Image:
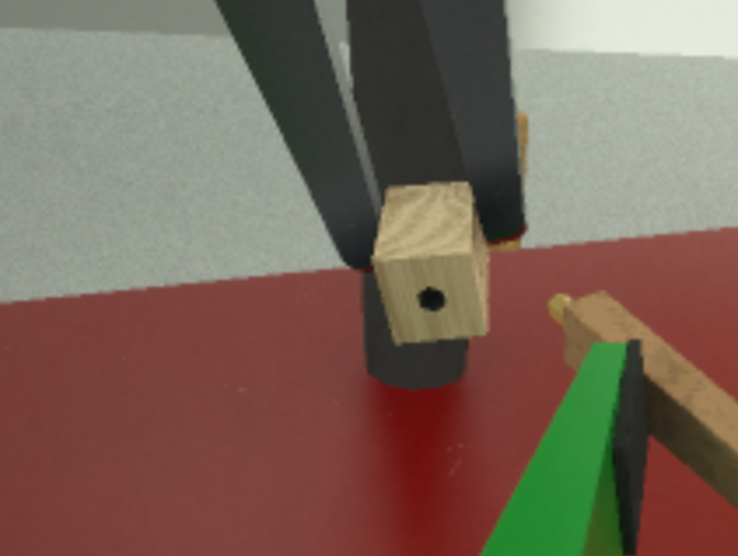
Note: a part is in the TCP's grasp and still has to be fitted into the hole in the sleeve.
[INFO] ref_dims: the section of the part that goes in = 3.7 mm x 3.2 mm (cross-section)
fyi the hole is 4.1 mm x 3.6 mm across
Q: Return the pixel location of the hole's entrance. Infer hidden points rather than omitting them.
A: (431, 299)
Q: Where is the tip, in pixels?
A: (557, 304)
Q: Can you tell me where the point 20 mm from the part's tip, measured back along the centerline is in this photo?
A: (638, 372)
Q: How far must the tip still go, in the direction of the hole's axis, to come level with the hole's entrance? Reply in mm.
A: 1.7 mm
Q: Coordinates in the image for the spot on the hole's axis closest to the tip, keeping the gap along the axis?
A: (431, 306)
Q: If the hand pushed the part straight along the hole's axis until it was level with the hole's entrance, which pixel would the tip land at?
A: (557, 298)
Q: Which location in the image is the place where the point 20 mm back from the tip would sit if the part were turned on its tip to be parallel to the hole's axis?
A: (564, 387)
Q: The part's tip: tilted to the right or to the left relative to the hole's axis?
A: Left
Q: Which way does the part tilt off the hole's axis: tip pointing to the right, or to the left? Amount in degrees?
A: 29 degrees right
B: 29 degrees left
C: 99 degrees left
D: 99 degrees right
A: B
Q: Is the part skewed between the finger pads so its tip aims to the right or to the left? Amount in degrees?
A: 40 degrees left
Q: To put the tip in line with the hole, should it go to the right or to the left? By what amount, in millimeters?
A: 17.4 mm left
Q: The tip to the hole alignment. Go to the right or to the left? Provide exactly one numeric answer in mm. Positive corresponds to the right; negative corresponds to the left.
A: -17.4
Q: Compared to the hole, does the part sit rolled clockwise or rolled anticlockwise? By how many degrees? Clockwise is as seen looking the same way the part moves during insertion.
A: Hard to tell from this view: probably between 19 degrees clockwise and 17 degrees anticlockwise. A closer look or another angle would help.
